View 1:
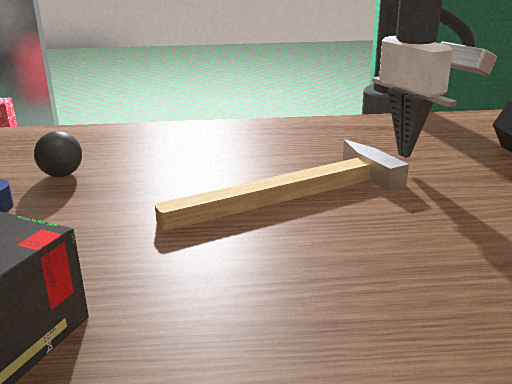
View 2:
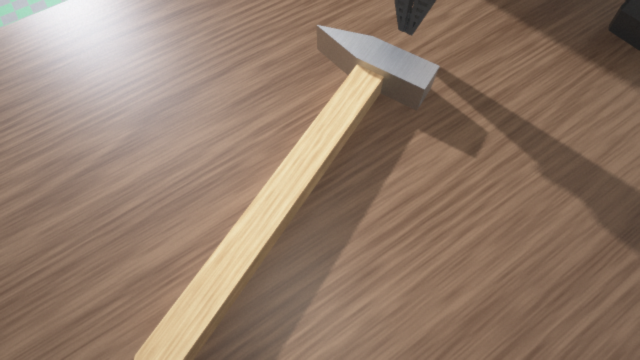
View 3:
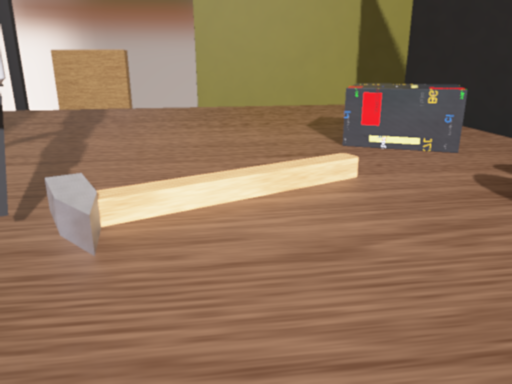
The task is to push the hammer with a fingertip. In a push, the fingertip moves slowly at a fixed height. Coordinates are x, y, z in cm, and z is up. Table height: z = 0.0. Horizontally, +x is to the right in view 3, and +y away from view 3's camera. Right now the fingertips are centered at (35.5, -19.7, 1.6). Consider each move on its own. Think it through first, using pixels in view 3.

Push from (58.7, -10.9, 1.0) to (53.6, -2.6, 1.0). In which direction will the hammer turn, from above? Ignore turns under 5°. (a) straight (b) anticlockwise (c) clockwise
Center of mass: (102, 202)
Path: (341, 182) to (276, 160)
Looking along the push, its line passes 18.3 cm right of the center of mass.
Pushing on the right turns it counterclockwise.
Answer: b

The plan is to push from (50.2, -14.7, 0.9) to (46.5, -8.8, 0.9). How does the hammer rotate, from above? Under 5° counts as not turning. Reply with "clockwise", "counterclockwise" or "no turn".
Center of mass: (102, 202)
Path: (237, 197) to (199, 176)
Looking along the push, its line passes 9.0 cm right of the center of mass.
Pushing on the right turns it counterclockwise.
Answer: counterclockwise

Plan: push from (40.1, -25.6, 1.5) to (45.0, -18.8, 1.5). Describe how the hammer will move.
Center of mass: (102, 202)
Path: (25, 256) to (156, 209)
Looking along the push, its line passes 4.8 cm right of the center of mass.
Pushing on the right turns it counterclockwise.
Answer: It slides, and turns counterclockwise by about 40° (seen from above).

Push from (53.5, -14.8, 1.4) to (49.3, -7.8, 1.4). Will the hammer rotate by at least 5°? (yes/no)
Center of mass: (102, 202)
Path: (282, 192) to (231, 169)
Looking along the push, its line passes 11.9 cm right of the center of mass.
Pushing on the right turns it counterclockwise.
Answer: yes

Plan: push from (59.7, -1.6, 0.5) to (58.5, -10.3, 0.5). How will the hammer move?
Center of mass: (102, 202)
Path: (333, 162) to (337, 186)
Looking along the push, its line passes 16.8 cm left of the center of mass.
Pushing on the left turns it clockwise.
Answer: It slides, and turns clockwise by about 15° (seen from above).
